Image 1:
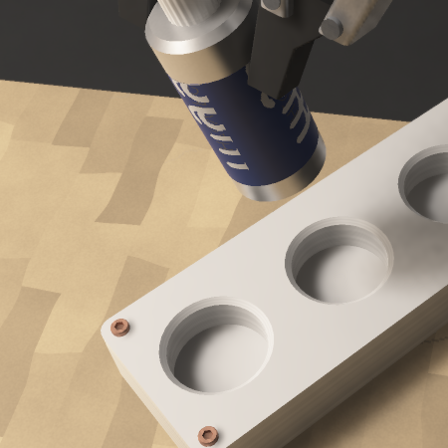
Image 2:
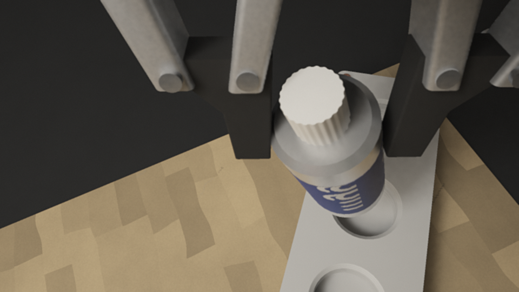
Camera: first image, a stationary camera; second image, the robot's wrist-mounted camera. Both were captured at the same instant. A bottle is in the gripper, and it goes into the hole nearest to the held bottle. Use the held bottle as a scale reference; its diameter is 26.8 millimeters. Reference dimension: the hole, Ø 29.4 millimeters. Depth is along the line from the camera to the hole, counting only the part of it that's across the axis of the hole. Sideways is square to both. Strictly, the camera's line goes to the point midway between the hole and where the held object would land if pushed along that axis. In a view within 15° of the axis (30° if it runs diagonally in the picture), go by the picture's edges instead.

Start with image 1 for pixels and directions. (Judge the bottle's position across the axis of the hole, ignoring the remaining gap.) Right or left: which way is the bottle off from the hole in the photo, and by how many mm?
Left, 12.2 mm
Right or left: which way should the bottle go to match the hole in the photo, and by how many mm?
Right, 12.2 mm
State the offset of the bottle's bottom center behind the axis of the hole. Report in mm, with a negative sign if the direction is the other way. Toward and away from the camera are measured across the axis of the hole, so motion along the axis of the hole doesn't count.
4.4
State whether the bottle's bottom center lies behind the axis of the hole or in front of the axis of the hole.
behind
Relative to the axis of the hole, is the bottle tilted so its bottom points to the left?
no
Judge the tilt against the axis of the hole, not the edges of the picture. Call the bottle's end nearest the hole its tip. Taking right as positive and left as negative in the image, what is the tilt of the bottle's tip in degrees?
13.0°
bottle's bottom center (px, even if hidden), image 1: (281, 167)
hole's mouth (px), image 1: (339, 259)
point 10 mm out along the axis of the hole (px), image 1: (336, 238)
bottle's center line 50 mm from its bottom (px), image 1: (208, 31)
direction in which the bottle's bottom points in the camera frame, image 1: [0.29, 0.58, 0.76]
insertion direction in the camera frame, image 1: [0.06, 0.61, 0.79]
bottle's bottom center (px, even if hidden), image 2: (347, 182)
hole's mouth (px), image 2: (365, 204)
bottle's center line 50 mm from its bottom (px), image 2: (326, 131)
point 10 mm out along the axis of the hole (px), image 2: (368, 196)
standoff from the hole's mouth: 39.4 mm
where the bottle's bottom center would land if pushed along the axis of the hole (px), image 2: (340, 215)
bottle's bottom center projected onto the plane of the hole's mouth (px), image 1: (297, 253)
